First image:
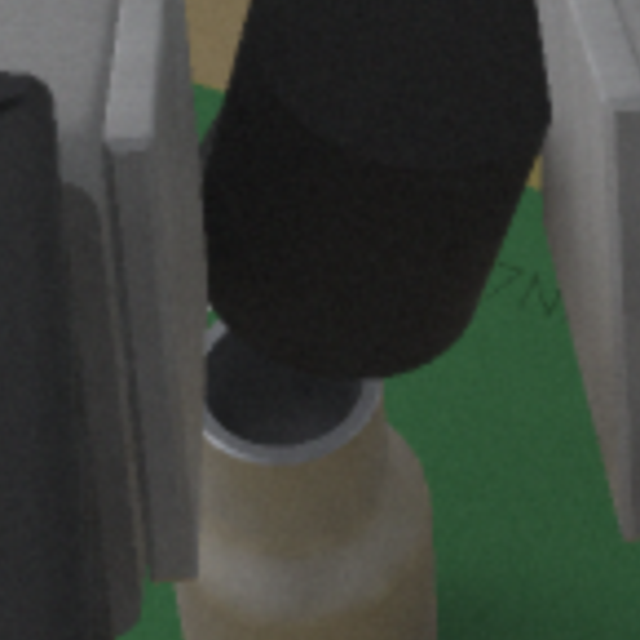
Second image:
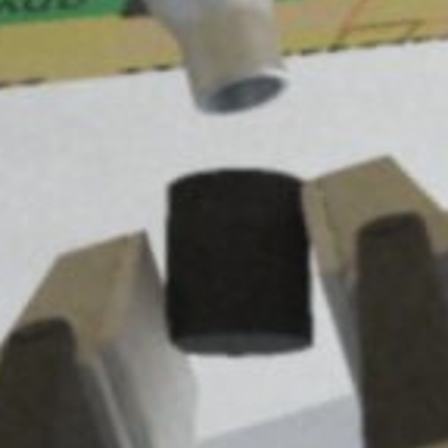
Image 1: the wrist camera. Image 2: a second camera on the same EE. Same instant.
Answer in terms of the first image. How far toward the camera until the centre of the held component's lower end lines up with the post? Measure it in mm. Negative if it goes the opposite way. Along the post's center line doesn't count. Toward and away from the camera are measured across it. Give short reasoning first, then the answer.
The first image: leading end at (335, 258), post at (282, 376)
The second image: leading end at (237, 187), post at (242, 95)
Let g be the gap along the axis, d the offset away from the first image's camera, and s the offset to the right in the first image
s ≈ 4.0 mm
In the first image it looks 6.7 mm out along the axis: 0.56 g + 0.83 d - 0.02 s = 6.7
In the second image it looks 11.1 mm out along the axis: 0.93 g + 0.37 d + 0.03 s = 11.1
Solving: g = 11.7 mm, d = 0.3 mm
Final answer: 0.3
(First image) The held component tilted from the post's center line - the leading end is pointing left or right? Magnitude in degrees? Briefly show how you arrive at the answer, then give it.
Leading end at (335, 258)
20 mm back along its center line: (407, 43)
If it were straight, that would be at (318, 44)
The difference has a component of 89.3 px right
At about 17.92 px/mm, that's 89.3 / 17.92 = 5.0 mm
Its rear end leans asin(5.0 / 20) = 14° that way, so its leading end points left
Final answer: Left, 14°
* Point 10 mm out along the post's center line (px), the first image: (272, 284)
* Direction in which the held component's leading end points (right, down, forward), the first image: [-0.23, 0.65, 0.72]
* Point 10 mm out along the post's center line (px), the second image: (263, 165)
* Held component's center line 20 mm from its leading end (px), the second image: (239, 345)
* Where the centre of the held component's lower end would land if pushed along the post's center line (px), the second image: (213, 104)
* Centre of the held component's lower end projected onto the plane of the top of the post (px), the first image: (344, 367)
